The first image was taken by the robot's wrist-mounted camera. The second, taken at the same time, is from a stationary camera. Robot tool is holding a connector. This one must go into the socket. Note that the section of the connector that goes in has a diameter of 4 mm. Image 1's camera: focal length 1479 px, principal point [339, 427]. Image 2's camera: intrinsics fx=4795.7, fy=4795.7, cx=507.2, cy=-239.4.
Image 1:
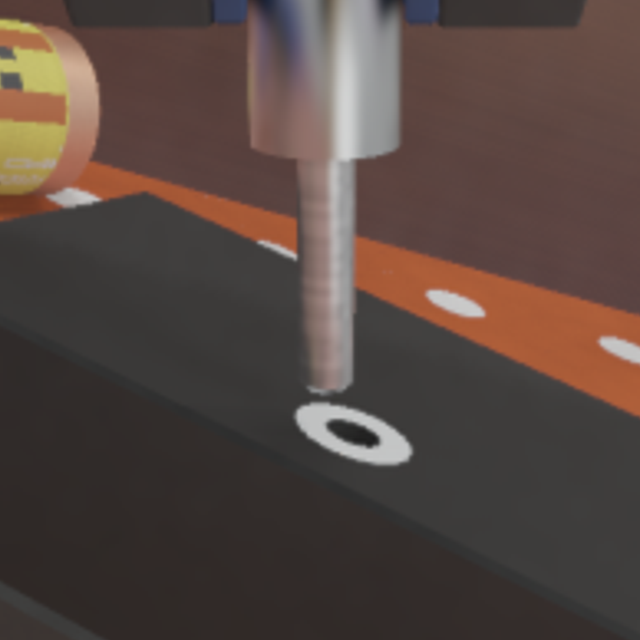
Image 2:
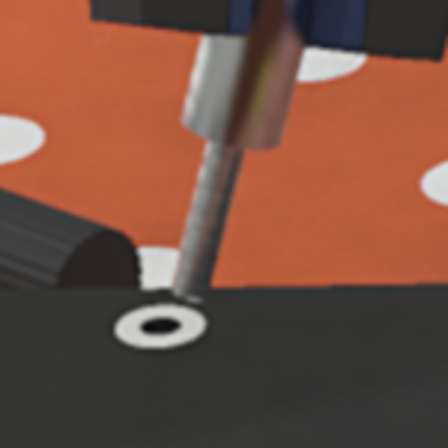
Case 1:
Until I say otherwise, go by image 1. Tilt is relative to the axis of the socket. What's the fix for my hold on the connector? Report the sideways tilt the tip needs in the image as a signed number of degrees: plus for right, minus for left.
-18°

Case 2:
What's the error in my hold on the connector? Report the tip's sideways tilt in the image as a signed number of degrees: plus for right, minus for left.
18°

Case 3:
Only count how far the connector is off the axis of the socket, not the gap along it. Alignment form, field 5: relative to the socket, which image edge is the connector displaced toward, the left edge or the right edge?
Left edge

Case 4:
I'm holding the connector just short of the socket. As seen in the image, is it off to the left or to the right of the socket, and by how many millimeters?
To the left, 3.1 mm
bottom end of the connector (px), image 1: [326, 386]
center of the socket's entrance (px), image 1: [353, 433]
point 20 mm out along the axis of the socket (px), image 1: [445, 181]
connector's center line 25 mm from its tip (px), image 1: [325, 37]
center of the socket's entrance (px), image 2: [160, 326]
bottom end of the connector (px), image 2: [188, 295]
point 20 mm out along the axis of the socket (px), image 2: [148, 146]
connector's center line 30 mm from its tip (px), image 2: [260, 18]
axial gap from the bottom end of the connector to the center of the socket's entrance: 2.9 mm
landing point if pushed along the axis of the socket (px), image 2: [189, 321]
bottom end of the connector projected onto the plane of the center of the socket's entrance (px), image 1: [314, 420]
